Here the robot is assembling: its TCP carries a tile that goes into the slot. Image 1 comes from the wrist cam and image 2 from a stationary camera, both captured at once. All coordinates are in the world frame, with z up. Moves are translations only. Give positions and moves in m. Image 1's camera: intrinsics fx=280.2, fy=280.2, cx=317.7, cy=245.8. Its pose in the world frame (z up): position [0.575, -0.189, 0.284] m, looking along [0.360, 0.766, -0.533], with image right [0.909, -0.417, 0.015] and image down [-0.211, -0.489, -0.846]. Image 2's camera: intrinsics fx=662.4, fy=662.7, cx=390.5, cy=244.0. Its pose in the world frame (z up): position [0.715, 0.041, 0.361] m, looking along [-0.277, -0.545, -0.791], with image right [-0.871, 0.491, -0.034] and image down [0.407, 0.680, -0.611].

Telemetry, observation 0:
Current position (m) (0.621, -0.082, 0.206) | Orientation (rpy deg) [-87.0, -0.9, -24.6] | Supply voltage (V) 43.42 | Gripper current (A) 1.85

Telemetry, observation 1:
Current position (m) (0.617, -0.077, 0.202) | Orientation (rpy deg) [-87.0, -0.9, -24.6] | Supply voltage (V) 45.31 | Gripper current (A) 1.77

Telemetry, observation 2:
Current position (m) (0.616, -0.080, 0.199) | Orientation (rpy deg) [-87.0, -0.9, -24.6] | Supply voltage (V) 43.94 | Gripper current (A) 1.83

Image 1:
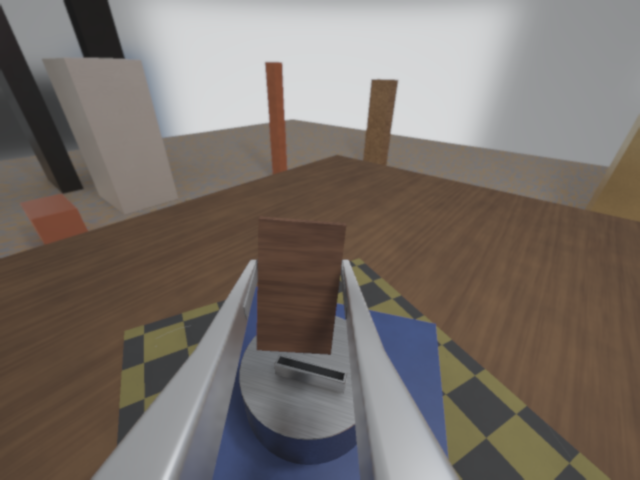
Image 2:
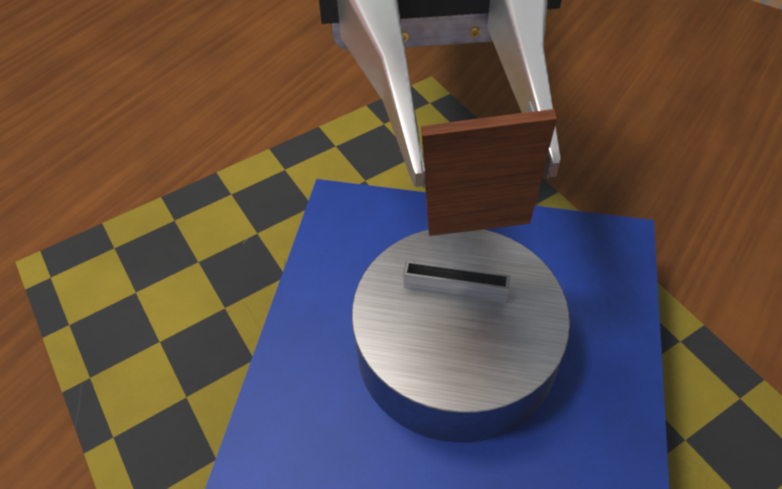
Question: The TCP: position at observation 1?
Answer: (0.617, -0.077, 0.202)
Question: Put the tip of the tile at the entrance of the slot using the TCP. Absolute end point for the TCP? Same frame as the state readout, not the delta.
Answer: (0.627, -0.078, 0.175)
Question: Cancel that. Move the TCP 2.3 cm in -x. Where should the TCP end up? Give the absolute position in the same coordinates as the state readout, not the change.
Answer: (0.593, -0.080, 0.199)
